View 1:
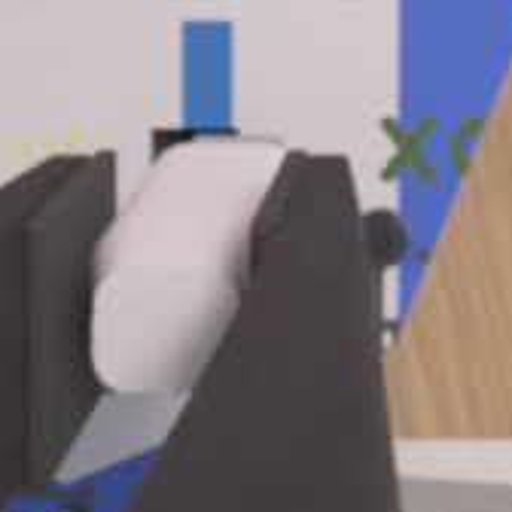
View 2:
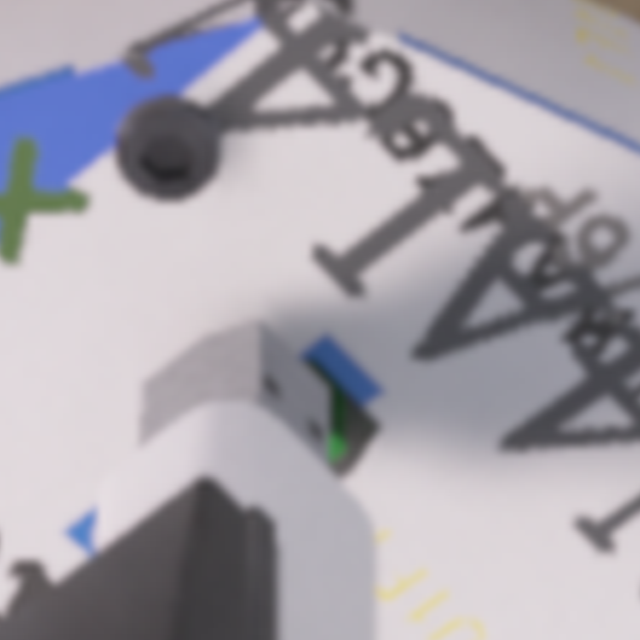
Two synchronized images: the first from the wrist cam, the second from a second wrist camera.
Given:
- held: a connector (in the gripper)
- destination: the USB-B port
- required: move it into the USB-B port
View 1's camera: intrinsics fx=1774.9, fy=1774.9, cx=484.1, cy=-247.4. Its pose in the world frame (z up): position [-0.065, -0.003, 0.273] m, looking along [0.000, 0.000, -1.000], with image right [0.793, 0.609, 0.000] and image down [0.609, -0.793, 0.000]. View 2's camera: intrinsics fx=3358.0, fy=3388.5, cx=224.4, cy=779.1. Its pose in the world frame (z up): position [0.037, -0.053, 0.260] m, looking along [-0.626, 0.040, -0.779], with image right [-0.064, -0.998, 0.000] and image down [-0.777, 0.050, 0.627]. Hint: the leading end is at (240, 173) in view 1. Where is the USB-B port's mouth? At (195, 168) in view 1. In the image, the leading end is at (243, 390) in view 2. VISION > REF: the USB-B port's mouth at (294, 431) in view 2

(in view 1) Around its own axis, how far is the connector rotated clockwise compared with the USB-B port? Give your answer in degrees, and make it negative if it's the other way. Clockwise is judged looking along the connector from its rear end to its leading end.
0
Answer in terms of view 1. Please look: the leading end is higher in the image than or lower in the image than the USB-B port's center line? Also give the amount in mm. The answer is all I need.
Lower, 0.2 mm
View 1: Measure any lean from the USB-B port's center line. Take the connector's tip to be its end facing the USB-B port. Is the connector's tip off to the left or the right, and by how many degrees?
The left, 2°
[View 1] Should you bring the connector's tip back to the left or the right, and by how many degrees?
The right, 2°
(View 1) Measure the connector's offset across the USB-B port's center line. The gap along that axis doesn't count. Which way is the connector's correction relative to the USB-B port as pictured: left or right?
Left
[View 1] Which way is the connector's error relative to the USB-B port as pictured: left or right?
Right
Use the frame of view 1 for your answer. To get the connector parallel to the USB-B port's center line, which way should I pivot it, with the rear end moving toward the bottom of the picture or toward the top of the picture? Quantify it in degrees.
Down, 1°
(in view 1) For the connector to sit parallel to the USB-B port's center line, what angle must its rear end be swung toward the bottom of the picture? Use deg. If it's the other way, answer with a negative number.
+1
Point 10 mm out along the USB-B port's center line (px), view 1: (176, 195)
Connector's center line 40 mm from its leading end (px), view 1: (179, 302)
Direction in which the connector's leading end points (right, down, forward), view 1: [-0.03, 0.01, 1.00]
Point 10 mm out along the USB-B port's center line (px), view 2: (297, 536)
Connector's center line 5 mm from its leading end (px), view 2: (241, 440)
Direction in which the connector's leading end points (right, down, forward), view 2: [0.03, -0.61, 0.79]
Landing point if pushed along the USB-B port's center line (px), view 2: (243, 376)
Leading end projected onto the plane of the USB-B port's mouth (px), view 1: (242, 170)
